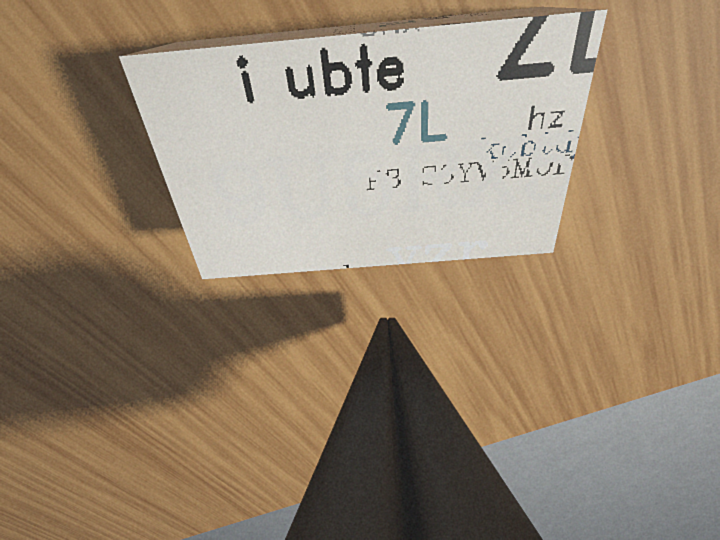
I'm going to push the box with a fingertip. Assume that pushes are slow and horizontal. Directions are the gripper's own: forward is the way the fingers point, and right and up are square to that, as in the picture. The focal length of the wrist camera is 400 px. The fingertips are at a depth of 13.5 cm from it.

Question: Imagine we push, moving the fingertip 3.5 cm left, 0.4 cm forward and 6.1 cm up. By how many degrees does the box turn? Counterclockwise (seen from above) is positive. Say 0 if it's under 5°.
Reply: -36

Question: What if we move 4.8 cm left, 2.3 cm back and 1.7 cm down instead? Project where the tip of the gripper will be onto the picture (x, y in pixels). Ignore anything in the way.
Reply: (238, 425)

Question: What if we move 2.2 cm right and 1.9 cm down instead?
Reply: (444, 366)

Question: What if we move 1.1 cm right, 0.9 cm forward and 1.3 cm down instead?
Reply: (411, 337)

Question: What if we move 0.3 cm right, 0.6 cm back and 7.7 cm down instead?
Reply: (386, 460)
